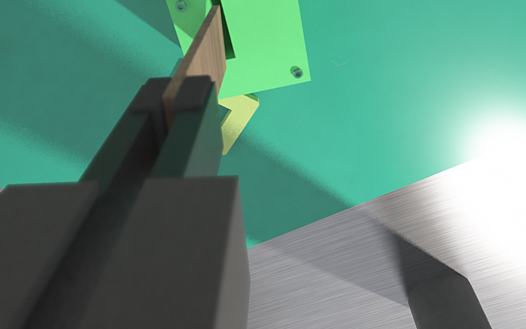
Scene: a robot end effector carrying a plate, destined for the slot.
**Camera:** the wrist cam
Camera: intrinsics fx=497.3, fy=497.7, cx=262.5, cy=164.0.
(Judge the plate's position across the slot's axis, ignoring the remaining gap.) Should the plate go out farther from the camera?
No
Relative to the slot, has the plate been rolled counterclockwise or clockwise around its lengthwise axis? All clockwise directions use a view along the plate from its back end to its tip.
Clockwise
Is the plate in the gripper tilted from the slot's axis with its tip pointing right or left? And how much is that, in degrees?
Right, 6°
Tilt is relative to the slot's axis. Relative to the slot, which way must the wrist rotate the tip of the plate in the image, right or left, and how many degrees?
Left, 6 degrees
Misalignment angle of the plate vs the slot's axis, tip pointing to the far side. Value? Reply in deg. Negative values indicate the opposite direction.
+7
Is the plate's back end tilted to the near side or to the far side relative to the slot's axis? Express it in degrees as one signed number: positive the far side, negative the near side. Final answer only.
-7
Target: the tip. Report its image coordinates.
[219, 37]
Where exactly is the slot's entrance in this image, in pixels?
[222, 29]
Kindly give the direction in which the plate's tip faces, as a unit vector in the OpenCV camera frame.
[0.04, -0.51, 0.86]
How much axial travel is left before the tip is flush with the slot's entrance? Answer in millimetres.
5.6 mm
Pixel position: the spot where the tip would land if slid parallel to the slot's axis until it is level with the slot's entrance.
[219, 32]
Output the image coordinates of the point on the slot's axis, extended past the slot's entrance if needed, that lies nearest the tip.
[222, 34]
